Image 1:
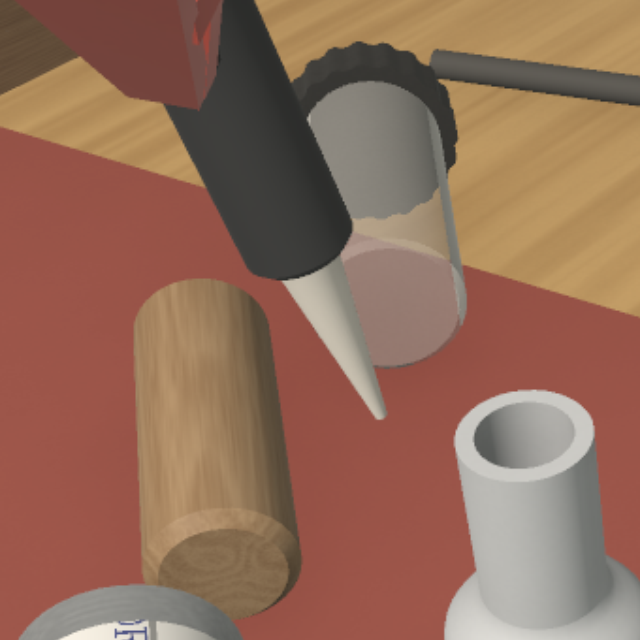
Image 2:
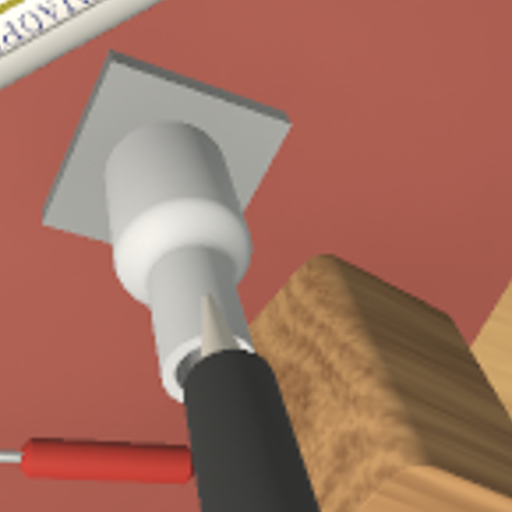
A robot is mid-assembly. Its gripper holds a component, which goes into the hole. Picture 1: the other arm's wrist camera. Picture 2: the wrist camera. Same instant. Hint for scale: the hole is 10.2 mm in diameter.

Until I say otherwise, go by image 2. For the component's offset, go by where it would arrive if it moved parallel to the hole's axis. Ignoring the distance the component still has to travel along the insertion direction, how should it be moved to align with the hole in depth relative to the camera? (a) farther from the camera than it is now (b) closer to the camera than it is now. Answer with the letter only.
a
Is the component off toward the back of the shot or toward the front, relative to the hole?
Toward the front
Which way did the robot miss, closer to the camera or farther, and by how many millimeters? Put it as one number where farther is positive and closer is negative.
-14.6 mm
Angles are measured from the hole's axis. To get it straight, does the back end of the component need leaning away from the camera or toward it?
Away from the camera
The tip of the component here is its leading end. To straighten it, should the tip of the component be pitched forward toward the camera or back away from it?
The tip should be pitched forward toward the camera.
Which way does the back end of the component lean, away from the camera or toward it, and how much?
Toward the camera, 11.3 degrees.
